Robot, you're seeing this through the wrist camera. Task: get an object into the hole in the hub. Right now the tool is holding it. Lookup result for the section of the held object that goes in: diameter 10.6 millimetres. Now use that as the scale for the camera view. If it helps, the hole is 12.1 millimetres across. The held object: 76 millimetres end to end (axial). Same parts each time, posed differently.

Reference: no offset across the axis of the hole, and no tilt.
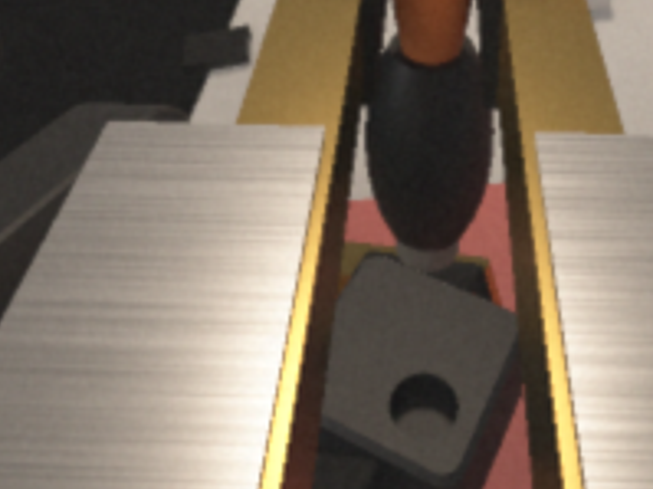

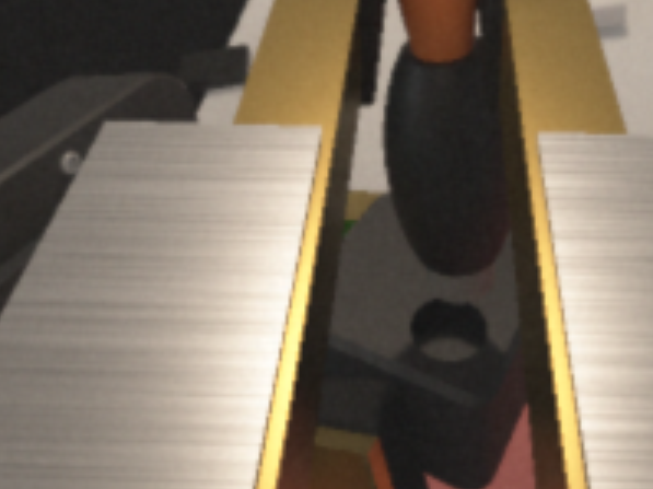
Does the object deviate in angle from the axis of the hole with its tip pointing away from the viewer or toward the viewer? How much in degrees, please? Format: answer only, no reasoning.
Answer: 4° toward
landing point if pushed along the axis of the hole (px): (460, 329)

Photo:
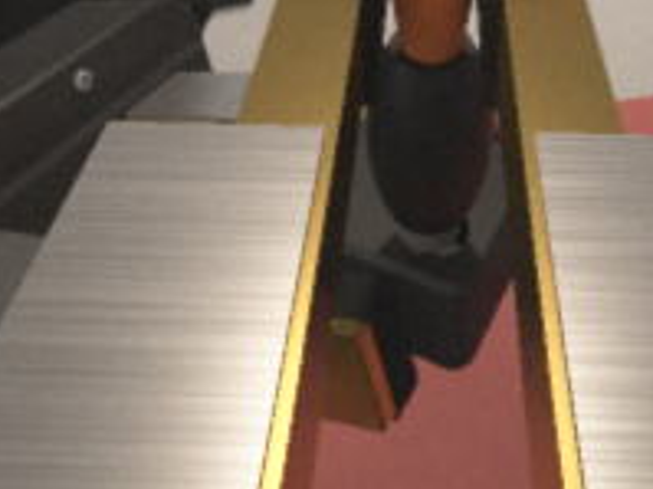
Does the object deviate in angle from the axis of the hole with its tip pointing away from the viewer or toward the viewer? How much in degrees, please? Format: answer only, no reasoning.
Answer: 5° away
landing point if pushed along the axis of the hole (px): (427, 233)

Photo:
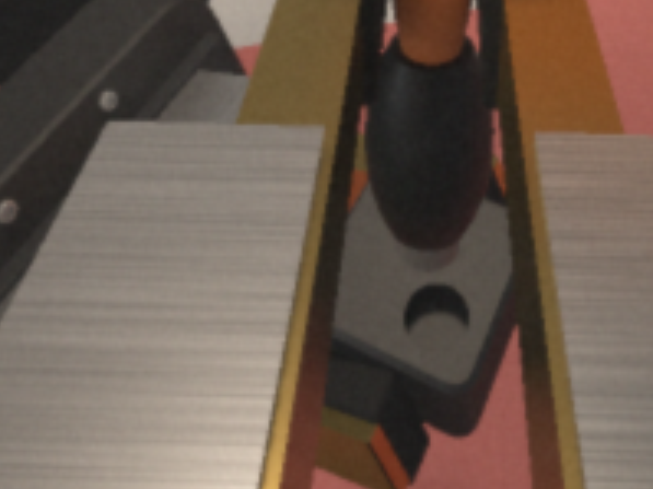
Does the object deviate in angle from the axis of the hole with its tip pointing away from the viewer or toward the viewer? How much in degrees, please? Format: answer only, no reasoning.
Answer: 14° toward
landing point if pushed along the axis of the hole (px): (435, 341)
